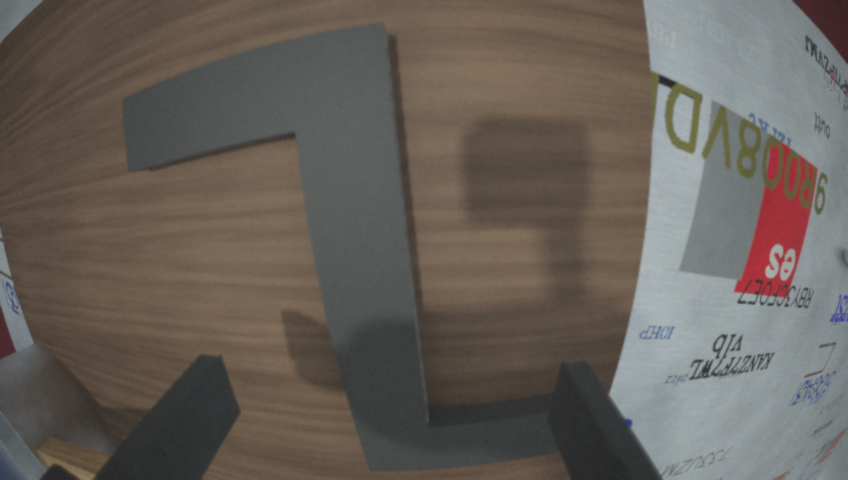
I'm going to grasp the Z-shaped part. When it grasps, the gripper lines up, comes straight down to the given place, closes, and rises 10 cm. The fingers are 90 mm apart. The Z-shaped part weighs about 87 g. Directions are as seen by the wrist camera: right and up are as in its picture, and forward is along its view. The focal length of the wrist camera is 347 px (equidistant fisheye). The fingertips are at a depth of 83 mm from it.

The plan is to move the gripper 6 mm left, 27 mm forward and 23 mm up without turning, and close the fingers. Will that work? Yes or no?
Yes

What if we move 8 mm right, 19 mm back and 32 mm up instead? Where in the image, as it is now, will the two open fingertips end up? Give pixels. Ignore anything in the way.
(206, 286) and (629, 284)

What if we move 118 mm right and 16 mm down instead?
(628, 427) and (781, 374)
